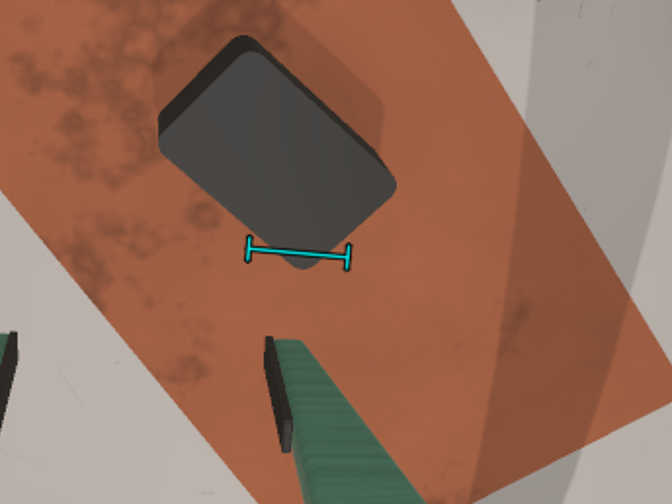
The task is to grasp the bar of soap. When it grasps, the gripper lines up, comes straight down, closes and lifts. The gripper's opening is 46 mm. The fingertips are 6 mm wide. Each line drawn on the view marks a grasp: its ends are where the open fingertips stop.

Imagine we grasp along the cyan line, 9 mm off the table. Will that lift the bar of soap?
No.
